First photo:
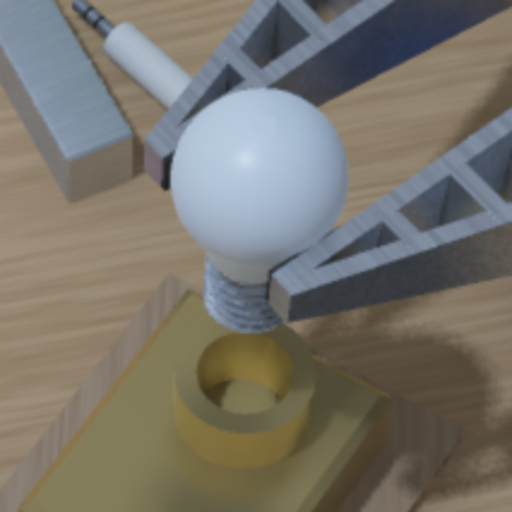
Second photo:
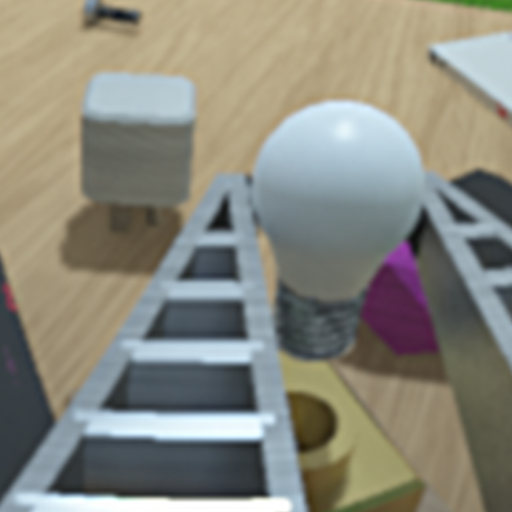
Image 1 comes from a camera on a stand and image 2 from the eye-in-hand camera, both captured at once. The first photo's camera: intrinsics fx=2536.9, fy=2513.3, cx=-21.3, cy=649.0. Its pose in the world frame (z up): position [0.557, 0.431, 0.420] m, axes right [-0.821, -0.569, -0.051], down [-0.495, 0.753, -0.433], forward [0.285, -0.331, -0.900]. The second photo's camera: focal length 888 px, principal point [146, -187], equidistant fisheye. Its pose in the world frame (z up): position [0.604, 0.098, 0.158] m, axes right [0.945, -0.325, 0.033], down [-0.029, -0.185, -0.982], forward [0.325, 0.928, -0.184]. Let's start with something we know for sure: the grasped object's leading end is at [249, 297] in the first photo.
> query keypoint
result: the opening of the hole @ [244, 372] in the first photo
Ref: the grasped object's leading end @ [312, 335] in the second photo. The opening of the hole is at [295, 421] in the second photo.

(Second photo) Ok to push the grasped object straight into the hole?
Yes. It's lined up and straight, so guide it straight in.
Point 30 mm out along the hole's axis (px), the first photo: [252, 283]
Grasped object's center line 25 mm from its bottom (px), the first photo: [256, 215]
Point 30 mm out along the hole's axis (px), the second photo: [314, 321]
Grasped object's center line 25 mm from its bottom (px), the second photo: [329, 235]
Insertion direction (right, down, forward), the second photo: [-0.03, 0.98, 0.18]
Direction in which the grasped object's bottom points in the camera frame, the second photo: [-0.03, 0.98, 0.18]
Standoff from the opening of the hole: 26.0 mm
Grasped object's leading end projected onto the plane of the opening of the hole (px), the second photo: [295, 420]
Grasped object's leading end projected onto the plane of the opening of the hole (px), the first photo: [243, 373]

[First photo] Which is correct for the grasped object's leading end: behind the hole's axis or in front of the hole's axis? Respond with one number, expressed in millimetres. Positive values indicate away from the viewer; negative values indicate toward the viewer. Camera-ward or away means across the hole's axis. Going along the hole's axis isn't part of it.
-0.2
